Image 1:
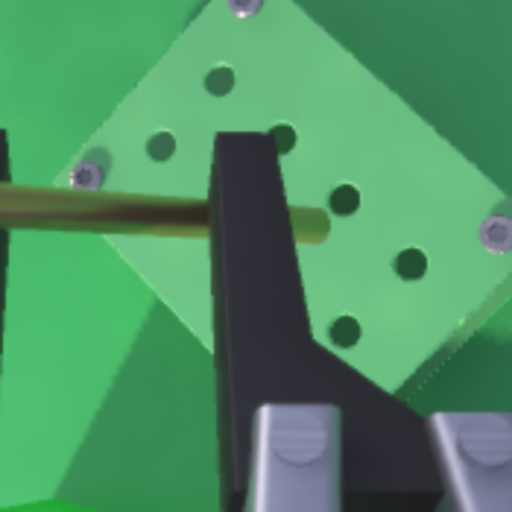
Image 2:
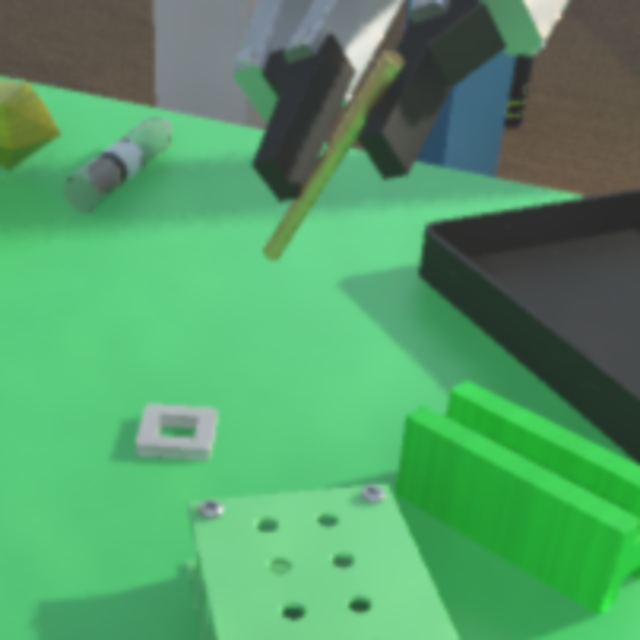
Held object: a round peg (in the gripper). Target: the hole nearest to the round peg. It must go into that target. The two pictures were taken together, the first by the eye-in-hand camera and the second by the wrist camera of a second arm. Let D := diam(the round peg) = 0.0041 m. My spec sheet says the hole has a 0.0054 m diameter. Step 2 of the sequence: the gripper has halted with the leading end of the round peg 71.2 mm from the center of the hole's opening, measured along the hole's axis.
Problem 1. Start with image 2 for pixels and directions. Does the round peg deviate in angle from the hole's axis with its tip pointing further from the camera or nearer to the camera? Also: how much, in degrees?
14 degrees further
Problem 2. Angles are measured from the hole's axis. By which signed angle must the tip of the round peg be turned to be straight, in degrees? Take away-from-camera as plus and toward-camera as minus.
-14°
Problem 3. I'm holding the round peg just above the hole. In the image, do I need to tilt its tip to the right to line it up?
Yes
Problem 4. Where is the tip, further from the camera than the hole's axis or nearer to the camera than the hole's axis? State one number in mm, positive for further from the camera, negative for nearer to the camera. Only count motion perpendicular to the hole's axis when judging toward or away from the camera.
3.4
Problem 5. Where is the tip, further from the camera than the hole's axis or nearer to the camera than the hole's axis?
further
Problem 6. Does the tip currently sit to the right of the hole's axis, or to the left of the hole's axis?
left
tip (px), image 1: (318, 226)
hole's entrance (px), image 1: (410, 263)
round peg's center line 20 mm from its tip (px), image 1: (182, 217)
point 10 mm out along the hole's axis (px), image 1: (398, 257)
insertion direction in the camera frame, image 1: [0.37, 0.10, 0.92]
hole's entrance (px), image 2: (266, 524)
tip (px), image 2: (270, 254)
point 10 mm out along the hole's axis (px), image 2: (268, 493)
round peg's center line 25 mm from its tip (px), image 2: (326, 164)
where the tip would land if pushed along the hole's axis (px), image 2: (259, 515)
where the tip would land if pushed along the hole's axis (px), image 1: (432, 274)
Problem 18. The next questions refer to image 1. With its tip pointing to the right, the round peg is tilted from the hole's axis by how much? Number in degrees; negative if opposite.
28
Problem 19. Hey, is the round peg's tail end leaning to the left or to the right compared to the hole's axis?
left
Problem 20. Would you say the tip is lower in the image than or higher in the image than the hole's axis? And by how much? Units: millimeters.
1.9 mm lower
